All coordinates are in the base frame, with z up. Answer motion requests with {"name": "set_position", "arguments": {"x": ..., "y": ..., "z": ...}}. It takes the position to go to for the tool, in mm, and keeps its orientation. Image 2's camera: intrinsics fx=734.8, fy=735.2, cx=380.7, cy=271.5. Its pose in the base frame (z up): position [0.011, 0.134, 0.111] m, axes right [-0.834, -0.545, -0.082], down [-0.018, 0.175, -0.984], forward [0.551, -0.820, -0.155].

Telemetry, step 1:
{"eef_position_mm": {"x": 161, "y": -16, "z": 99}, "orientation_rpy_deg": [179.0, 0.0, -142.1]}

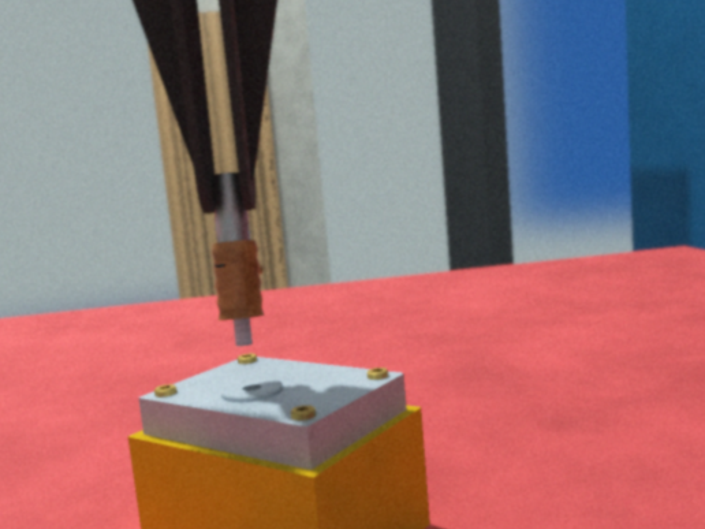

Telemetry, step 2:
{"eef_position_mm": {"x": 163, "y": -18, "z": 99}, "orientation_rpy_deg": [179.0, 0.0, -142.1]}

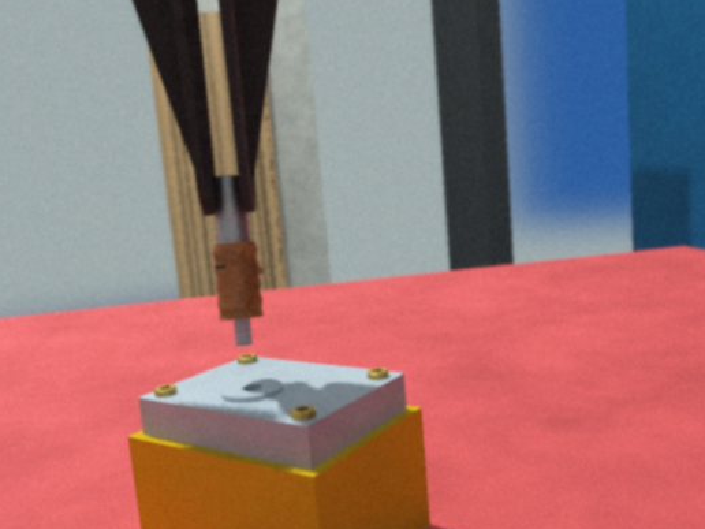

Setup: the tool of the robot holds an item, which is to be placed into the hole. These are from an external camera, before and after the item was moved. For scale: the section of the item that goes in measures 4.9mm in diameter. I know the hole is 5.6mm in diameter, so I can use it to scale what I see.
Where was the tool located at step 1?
{"x": 161, "y": -16, "z": 99}
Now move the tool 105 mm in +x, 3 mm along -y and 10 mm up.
{"name": "set_position", "arguments": {"x": 268, "y": -21, "z": 109}}
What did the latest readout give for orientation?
[179.0, 0.0, -142.1]
